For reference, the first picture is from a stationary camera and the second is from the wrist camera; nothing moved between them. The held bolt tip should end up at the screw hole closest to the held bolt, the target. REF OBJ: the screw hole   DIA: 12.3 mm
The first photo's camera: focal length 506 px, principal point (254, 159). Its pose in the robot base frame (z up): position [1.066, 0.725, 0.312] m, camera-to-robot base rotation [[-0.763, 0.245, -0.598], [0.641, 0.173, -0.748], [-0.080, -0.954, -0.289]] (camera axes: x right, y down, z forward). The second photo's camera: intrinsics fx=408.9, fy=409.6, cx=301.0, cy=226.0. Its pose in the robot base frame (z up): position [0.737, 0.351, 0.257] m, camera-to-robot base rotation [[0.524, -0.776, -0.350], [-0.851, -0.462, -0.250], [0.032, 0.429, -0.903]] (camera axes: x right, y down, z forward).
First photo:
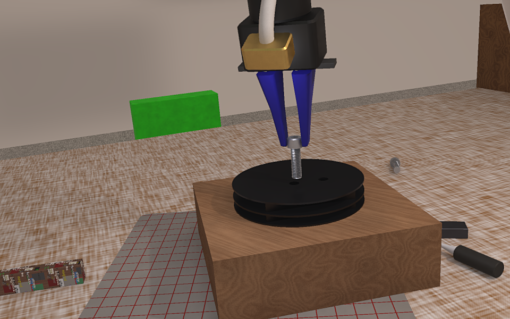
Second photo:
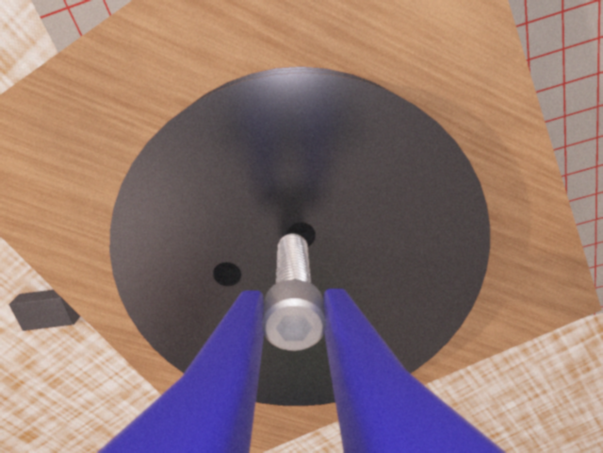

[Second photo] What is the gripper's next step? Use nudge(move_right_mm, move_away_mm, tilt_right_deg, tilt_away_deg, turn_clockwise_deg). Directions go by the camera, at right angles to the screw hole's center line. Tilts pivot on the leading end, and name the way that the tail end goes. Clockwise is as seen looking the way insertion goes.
nudge(3.6, -1.2, 0, 0, 0)
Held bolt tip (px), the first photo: (296, 177)
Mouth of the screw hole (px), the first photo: (294, 183)
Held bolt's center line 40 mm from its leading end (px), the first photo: (295, 145)
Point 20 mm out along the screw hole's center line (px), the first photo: (293, 167)
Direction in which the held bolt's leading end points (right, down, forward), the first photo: [0.08, 0.95, 0.29]
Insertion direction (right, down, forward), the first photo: [0.08, 0.95, 0.29]
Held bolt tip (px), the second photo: (292, 246)
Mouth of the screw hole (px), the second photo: (300, 235)
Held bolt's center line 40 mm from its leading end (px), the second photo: (293, 307)
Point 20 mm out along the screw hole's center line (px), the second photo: (302, 260)
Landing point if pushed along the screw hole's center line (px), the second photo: (292, 238)
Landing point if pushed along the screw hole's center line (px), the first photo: (297, 183)
